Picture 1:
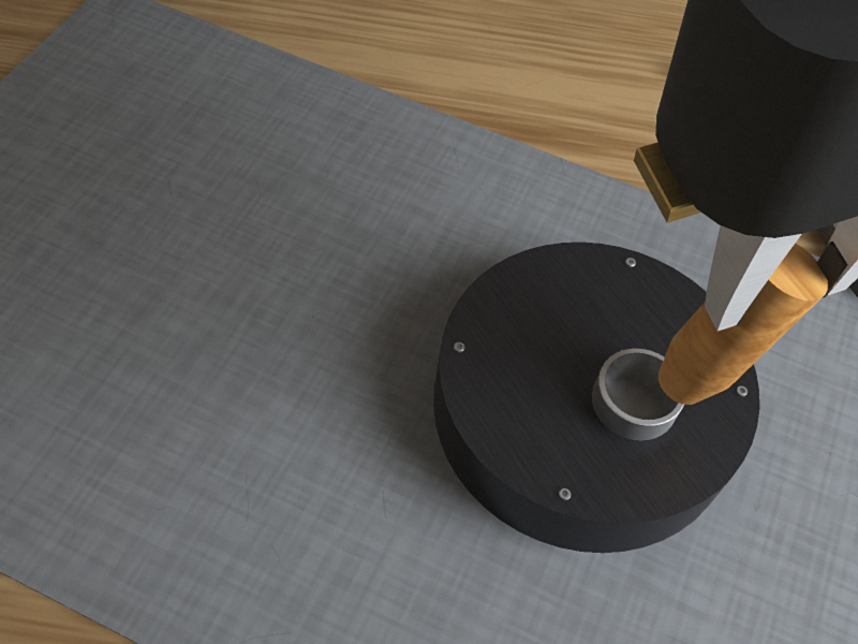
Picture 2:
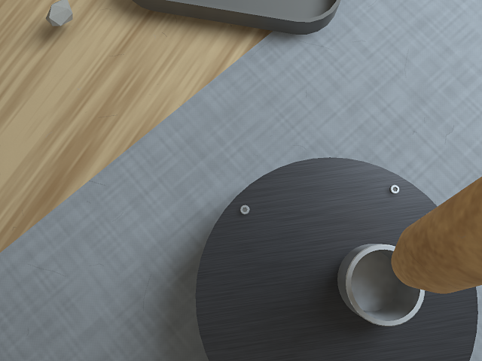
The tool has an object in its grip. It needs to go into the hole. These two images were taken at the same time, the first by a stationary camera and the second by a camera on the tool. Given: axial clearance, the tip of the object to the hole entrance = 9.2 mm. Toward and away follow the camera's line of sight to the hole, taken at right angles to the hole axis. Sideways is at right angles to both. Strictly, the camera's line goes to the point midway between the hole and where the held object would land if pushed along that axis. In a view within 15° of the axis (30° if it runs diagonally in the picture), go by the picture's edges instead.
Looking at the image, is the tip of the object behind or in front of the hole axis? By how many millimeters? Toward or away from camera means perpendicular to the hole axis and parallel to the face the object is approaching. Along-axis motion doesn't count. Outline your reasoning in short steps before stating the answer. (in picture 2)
Picture 2: tip at (413, 265), hole at (385, 284)
Picture 1: tip at (679, 384), hole at (642, 385)
Let g be the gap along the axis, d the offset away from picture 2's camera, and s the offset downward in picture 2
s ≈ -10.5 mm
In picture 2 it looks 8.7 mm out along the axis: 0.39 g + 0.92 d + 0.07 s = 8.7
In picture 1 it looks 6.9 mm out along the axis: 0.55 g - 0.62 d - 0.56 s = 6.9
Solving: g = 9.1 mm, d = 6.4 mm
Final answer: 6.4 mm behind

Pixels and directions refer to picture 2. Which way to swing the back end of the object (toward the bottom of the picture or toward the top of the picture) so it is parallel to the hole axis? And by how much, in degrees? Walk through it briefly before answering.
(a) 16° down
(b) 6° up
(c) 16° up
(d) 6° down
Tip at (413, 265)
30 mm back along its center line: (454, 246)
If it were straight, that would be at (457, 271)
The difference has a component of 24.1 px toward the top of the picture
At about 2.98 px/mm, that's 24.1 / 2.98 = 8.1 mm
Its back end leans asin(8.1 / 30) = 16° that way, so its tip points toward the bottom of the picture
Final answer: a

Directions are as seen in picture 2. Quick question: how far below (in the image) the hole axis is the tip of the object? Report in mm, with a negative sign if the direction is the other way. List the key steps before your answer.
Tip at (413, 265), hole at (385, 284)
Gap along the axis ≈ 9.2 mm
Pushed straight in, it lands at (403, 263)
Its miss has a component of 24.1 px toward the top of the picture
Scale that way ≈ 2.3 px/mm
Offset = 24.1 / 2.3 = 10.5 mm
Final answer: -10.5
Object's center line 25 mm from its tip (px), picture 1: (714, 347)
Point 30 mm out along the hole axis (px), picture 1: (663, 345)
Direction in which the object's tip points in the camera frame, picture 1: [-0.33, 0.58, 0.74]
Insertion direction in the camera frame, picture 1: [-0.07, 0.54, 0.84]
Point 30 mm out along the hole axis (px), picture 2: (420, 295)
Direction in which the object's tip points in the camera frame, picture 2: [-0.03, 0.43, 0.90]
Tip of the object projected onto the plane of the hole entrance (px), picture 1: (672, 395)

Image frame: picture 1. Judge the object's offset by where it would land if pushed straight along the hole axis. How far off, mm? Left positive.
-12.1 mm

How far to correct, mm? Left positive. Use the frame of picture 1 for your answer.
12.1 mm
